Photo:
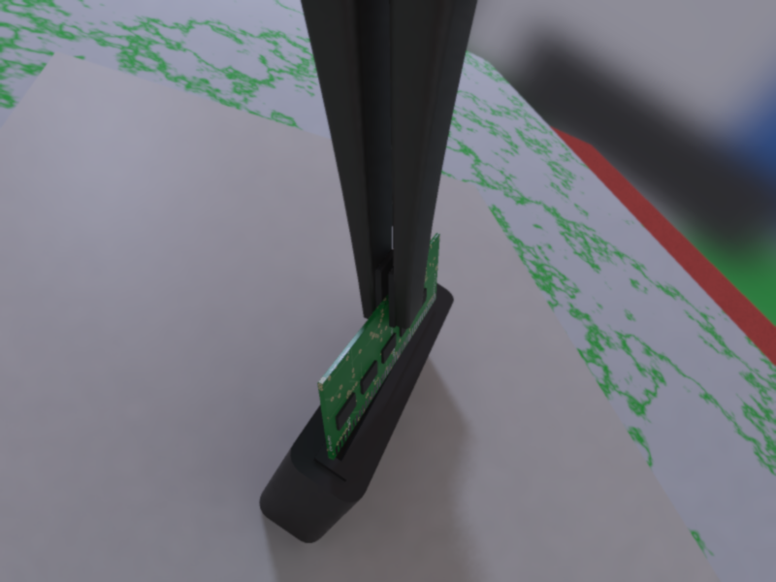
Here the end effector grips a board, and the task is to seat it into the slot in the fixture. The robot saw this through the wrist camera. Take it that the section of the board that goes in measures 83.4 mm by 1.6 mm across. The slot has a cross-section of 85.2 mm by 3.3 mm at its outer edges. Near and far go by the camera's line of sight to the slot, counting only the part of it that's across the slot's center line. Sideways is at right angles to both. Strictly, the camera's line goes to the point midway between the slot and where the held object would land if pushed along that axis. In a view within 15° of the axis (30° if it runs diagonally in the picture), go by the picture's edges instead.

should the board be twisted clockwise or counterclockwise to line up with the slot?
counterclockwise
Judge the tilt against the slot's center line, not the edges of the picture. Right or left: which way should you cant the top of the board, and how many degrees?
Right, 26 degrees
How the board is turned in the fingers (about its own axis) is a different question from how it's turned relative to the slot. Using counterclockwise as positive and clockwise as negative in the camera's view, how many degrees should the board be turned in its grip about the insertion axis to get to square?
+3°
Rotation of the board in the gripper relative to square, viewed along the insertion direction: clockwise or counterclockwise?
Clockwise
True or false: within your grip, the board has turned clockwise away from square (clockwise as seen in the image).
True
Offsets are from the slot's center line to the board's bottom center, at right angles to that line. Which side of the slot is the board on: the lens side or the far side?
the lens side
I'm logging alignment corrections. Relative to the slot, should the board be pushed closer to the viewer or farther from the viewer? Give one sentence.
It should be pushed farther from the viewer.
